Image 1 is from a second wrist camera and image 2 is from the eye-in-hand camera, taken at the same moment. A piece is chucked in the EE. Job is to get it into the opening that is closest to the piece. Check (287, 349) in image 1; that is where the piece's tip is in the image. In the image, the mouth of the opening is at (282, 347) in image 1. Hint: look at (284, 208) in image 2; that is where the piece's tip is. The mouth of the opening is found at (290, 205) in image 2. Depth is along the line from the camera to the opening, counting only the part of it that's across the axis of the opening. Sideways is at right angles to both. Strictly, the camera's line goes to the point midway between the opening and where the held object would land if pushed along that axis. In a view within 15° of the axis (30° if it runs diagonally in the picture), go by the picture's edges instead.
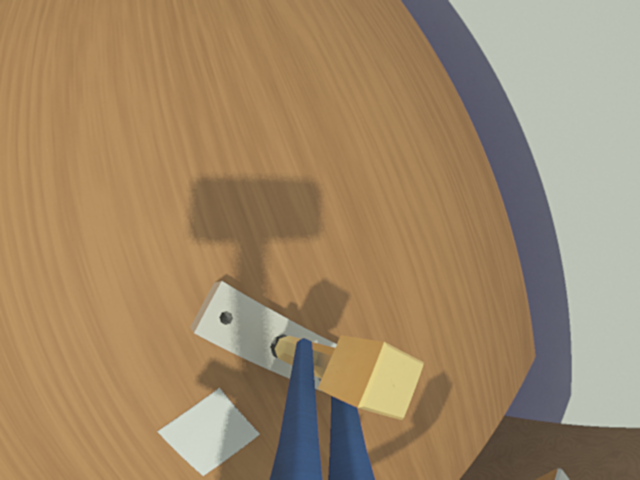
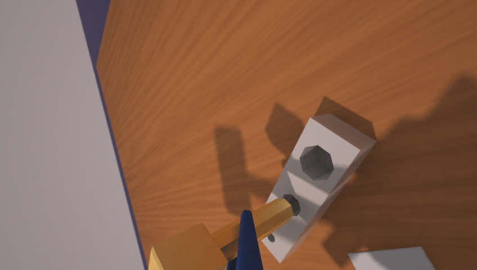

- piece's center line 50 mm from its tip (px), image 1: (338, 367)
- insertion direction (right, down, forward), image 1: [-0.51, 0.17, 0.84]
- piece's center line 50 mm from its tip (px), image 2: (222, 245)
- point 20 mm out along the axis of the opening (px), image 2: (271, 216)
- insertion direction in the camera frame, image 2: [0.74, -0.16, 0.65]
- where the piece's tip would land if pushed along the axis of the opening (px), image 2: (290, 205)
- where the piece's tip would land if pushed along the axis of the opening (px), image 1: (282, 347)
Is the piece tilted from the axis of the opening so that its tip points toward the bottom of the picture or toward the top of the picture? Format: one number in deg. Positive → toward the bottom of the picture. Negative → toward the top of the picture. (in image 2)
0
